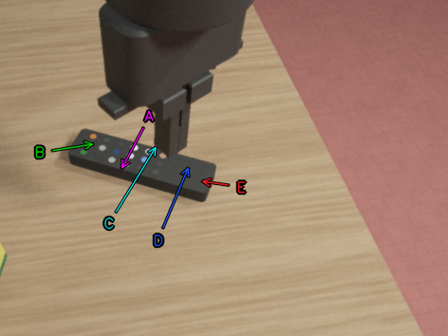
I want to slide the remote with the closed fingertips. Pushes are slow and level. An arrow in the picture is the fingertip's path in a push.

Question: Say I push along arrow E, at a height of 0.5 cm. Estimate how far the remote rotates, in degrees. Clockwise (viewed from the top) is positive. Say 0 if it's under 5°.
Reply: 0
